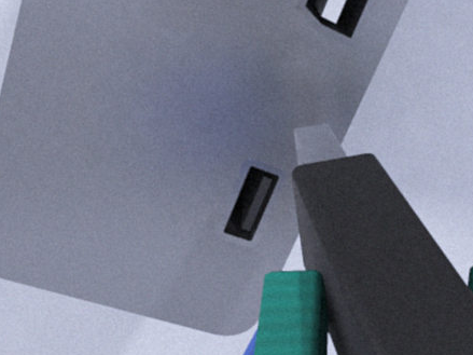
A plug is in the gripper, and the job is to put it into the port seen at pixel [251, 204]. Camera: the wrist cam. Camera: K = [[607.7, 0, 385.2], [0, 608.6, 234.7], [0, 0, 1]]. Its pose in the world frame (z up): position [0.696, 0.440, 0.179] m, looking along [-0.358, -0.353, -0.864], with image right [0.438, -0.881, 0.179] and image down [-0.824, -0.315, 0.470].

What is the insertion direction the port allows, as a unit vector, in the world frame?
[0.00, 0.00, -1.00]

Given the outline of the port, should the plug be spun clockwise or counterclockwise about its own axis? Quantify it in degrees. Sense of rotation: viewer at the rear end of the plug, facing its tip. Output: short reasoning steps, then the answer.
Across its tip, its midline runs from (298, 169) to (331, 163)
Matched to the port, that would run from (299, 161) to (329, 171)
So it's rolled about 30° counterclockwise
=> 30 deg clockwise

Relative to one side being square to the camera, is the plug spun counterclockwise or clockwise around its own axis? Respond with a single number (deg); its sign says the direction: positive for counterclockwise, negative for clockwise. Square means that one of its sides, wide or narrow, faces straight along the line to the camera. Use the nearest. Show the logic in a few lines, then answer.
Across its tip, its midline runs from (298, 169) to (331, 163)
Square to the camera, that would run from (299, 174) to (329, 159)
So it's rolled about 19° clockwise
=> -19

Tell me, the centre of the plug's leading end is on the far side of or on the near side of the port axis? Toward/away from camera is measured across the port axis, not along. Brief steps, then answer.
Tip at (314, 166), port at (251, 204)
Gap along the axis ≈ 11.1 mm
Pushed straight in, it lands at (309, 138)
Its miss has a component of 62.7 px to the near side
Scale that way ≈ 6.12 px/mm
Offset = 62.7 / 6.12 = 10.2 mm
=> near side

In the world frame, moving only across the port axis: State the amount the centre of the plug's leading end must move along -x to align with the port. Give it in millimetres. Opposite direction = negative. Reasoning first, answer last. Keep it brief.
Move right ≈ -9.4 mm, along [0.43, -0.90, 0.00]
Move to the far side ≈ 10.2 mm, along [-0.90, -0.43, 0.00]
x: -9.4 × 0.43 + 10.2 × -0.9 = -13.2 mm
=> 13.2

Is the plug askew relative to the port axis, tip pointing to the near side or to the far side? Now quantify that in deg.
5 deg to the near side

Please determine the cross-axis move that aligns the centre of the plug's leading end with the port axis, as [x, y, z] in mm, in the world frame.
[-13.3, 4.1, 0.0]

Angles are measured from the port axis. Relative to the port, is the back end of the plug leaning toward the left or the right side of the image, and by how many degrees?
Toward the right side, 8 degrees

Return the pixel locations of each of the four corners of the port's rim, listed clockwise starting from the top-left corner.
(250, 165), (280, 176), (251, 241), (222, 232)

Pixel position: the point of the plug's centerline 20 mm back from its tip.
(356, 248)

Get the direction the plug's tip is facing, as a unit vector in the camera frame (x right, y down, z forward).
[-0.32, -0.53, 0.79]

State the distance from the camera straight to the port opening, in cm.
9.7 cm

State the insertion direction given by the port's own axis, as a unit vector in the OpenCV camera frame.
[-0.18, -0.47, 0.86]

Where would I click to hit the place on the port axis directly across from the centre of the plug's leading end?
(250, 238)
